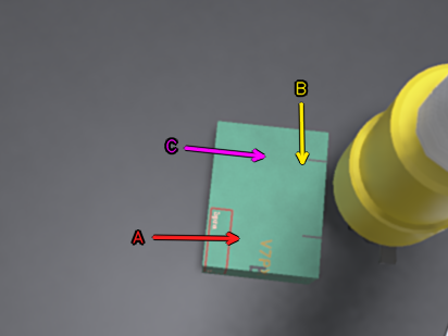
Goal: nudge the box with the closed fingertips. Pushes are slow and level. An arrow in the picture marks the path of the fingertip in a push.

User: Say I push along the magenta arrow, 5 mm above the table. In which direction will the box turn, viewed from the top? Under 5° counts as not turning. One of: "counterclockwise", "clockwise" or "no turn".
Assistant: clockwise

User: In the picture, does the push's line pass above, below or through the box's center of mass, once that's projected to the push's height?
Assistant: Above it

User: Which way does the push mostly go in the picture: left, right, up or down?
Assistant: right

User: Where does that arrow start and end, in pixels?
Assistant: From (186, 148) to (262, 156)
